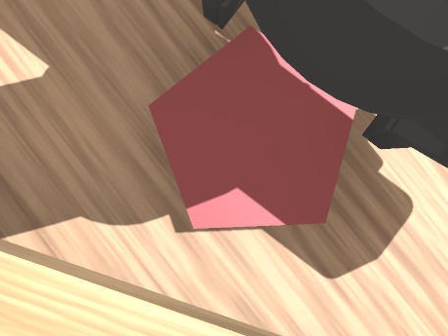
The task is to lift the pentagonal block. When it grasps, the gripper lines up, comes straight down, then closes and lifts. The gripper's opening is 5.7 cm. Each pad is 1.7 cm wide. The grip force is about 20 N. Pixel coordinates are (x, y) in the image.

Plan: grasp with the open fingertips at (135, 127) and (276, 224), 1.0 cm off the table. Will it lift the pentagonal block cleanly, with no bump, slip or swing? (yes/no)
no
